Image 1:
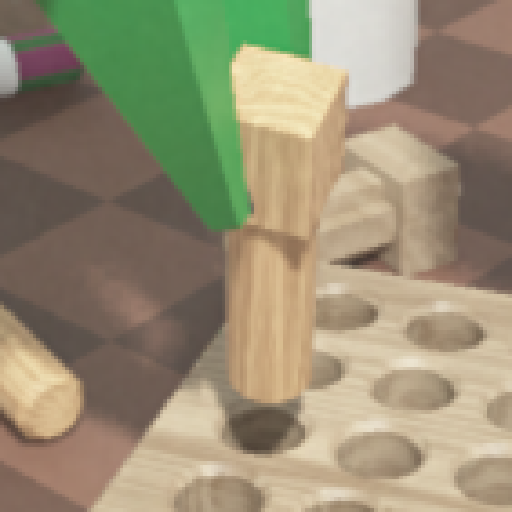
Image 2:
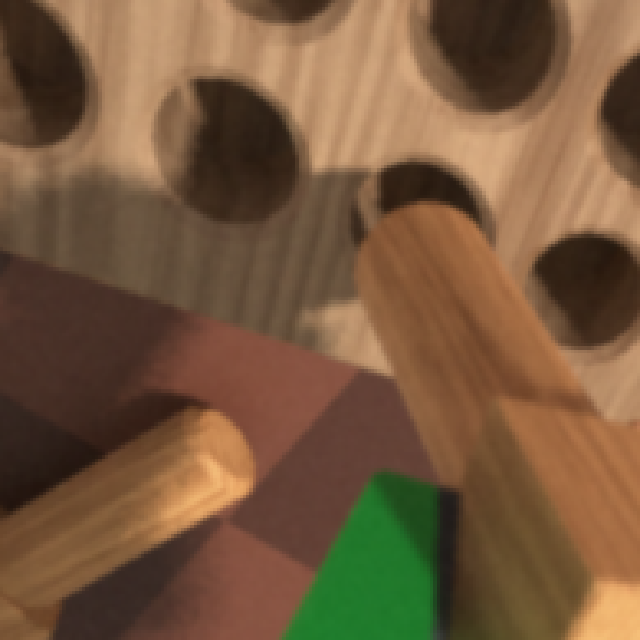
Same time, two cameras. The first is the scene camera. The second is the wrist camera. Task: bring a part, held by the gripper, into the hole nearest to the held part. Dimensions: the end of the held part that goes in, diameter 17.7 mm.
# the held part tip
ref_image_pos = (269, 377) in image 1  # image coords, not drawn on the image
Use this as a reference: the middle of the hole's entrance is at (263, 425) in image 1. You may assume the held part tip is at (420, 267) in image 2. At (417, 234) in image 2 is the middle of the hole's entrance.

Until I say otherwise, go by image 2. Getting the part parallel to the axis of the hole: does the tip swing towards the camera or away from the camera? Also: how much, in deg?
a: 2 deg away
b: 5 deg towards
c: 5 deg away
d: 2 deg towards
d
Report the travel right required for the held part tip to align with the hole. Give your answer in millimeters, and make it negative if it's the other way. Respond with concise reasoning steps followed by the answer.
Tip at (420, 267), hole at (417, 234)
Gap along the axis ≈ 12.3 mm
Pushed straight in, it lands at (420, 224)
Its miss has a component of 3.4 px right
Scale that way ≈ 7.42 px/mm
Offset = 3.4 / 7.42 = 0.5 mm
Answer: -0.5
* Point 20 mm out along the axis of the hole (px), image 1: (262, 345)
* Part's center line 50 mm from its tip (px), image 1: (273, 200)
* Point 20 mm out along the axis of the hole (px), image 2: (417, 307)
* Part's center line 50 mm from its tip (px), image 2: (546, 496)
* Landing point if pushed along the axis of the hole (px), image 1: (270, 426)
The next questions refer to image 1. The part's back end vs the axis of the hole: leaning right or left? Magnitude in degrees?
Right, 1 deg
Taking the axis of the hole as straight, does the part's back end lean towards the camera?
Yes
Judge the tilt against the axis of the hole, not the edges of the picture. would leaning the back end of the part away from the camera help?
yes
